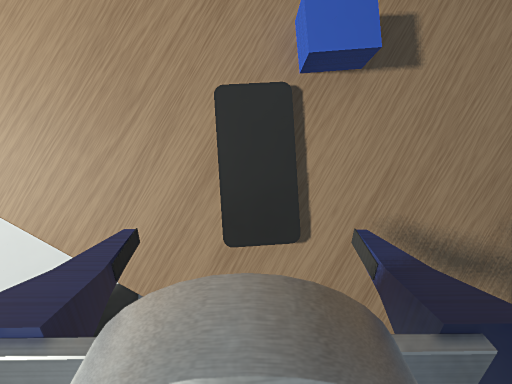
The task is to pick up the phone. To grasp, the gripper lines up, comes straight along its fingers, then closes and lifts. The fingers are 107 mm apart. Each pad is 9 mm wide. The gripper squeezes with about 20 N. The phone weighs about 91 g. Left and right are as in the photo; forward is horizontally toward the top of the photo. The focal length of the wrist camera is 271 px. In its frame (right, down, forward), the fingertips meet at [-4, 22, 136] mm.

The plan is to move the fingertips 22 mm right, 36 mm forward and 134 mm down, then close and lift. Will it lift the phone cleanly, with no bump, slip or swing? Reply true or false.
true

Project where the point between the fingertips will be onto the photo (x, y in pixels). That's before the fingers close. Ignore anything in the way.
[269, 176]

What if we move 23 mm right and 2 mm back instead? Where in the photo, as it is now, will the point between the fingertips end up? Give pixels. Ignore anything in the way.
[293, 239]

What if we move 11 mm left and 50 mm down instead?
[230, 223]

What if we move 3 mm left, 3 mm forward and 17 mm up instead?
[239, 234]

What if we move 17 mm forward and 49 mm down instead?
[247, 198]
